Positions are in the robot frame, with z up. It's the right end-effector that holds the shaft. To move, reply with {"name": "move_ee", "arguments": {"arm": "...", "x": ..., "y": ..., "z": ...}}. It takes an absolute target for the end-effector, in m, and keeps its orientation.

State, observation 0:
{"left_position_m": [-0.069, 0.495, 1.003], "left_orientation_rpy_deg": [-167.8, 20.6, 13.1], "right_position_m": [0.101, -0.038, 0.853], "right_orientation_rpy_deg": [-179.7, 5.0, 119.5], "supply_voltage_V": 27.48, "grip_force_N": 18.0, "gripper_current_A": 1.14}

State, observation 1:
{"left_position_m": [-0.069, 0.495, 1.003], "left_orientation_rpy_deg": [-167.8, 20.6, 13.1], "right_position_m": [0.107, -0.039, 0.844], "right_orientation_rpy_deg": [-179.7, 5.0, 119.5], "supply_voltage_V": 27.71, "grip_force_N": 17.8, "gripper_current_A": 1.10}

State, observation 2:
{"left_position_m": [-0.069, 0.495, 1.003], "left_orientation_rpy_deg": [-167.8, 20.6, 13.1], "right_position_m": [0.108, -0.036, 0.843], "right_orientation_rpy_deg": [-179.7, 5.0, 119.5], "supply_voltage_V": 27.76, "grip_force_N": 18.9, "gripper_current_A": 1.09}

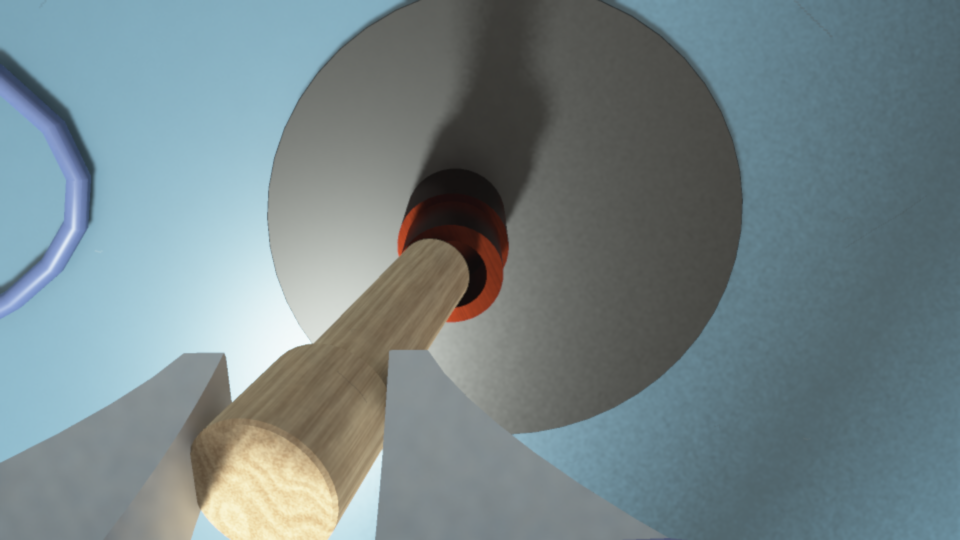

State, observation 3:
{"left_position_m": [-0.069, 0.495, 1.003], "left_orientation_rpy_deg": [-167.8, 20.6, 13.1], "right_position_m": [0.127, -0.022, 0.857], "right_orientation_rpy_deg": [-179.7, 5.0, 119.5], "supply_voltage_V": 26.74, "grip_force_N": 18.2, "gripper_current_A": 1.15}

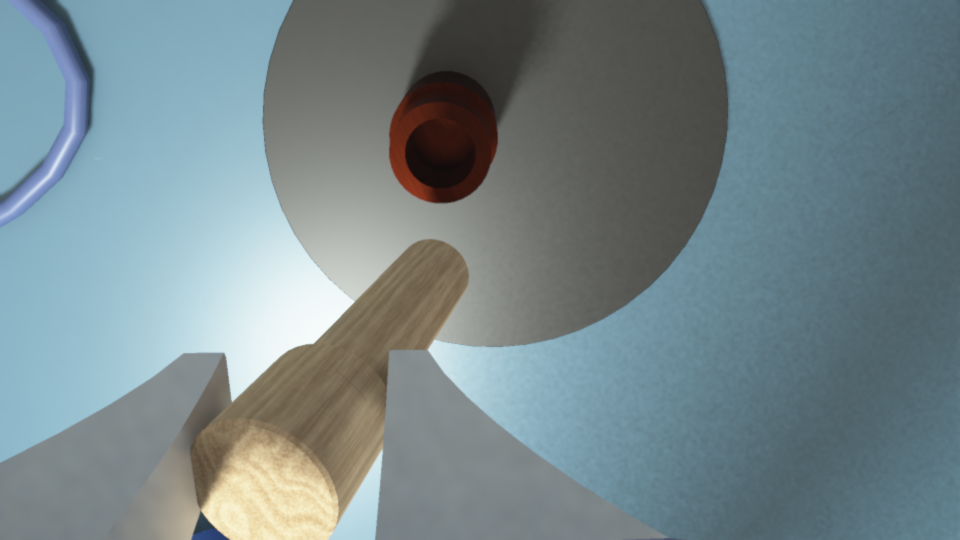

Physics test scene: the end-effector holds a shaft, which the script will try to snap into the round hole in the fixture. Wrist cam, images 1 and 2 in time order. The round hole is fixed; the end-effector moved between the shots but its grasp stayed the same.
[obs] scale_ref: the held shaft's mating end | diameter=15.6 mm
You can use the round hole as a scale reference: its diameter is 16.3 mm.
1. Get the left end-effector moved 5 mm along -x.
{"name": "move_ee", "arguments": {"arm": "left", "x": -0.074, "y": 0.495, "z": 1.003}}
